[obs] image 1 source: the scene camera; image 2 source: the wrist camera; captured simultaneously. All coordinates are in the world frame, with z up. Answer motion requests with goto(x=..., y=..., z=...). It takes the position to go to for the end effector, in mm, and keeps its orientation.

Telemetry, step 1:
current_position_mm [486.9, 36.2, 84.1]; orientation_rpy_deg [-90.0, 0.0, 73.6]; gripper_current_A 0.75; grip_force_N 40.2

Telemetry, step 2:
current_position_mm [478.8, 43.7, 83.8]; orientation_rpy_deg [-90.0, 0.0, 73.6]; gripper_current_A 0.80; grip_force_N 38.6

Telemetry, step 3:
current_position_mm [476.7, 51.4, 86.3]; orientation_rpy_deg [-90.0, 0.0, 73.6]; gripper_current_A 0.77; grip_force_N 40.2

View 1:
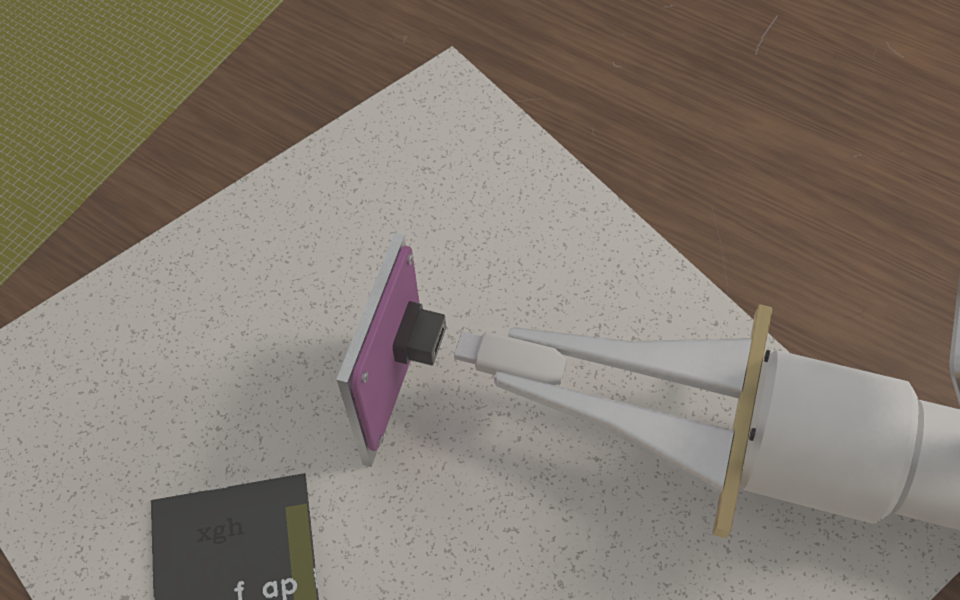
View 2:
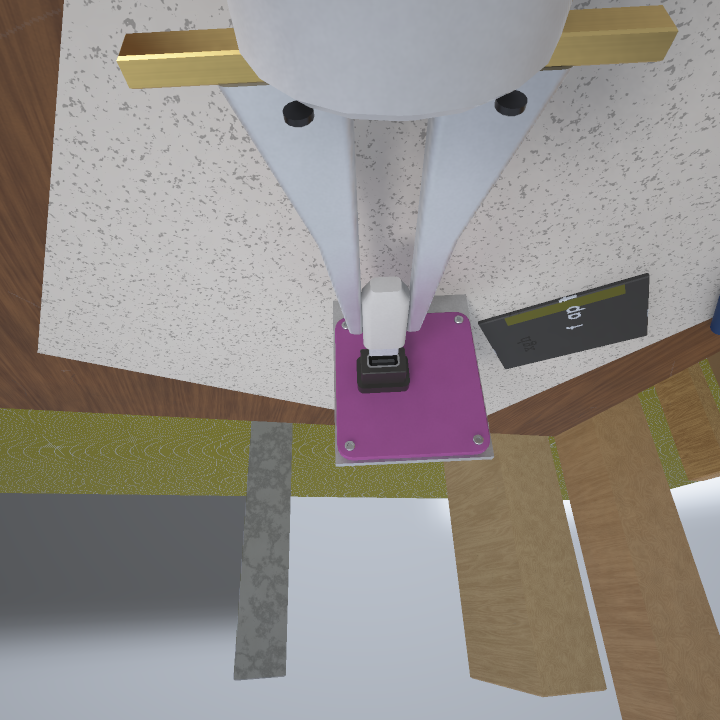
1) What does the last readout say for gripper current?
0.77 A
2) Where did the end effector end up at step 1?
[486.9, 36.2, 84.1]
